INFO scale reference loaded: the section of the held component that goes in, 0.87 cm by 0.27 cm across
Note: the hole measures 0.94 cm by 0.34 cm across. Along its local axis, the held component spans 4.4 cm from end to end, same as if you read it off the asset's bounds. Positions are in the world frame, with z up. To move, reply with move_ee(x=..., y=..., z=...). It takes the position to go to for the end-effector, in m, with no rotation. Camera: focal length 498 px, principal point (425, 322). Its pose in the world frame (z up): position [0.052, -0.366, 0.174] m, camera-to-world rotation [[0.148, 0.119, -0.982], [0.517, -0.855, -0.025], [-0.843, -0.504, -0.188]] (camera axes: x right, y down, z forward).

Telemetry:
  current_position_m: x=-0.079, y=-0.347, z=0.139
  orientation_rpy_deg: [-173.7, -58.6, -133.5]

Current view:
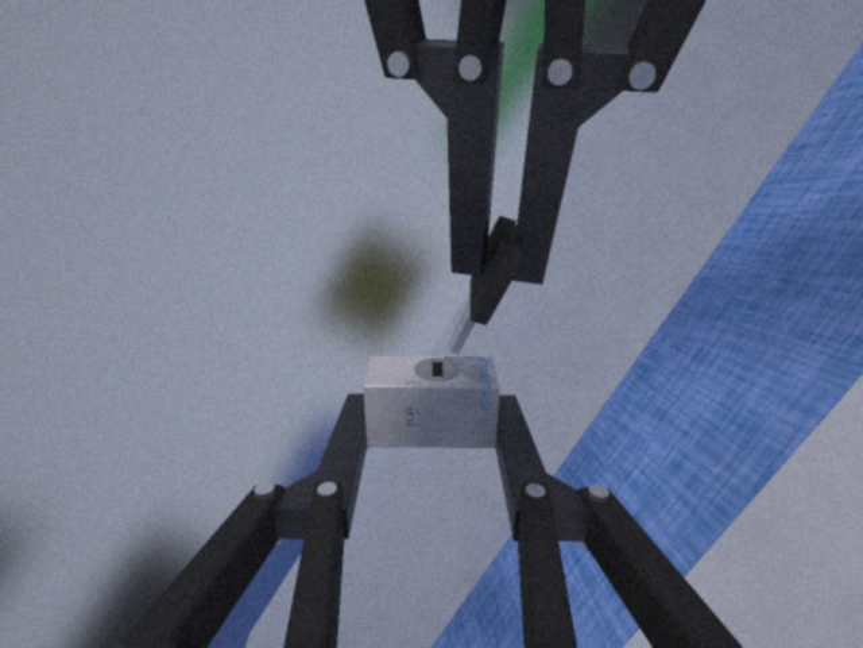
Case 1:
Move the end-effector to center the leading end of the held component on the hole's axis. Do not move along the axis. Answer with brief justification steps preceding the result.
Now at x=-0.079, y=-0.347, z=0.139
Move by x=0.003, y=-0.004, z=0.004
x: -0.079 + 0.003 = -0.076
y: -0.347 - 0.004 = -0.351
z: 0.139 + 0.004 = 0.143
Answer: move_ee(x=-0.076, y=-0.351, z=0.143)
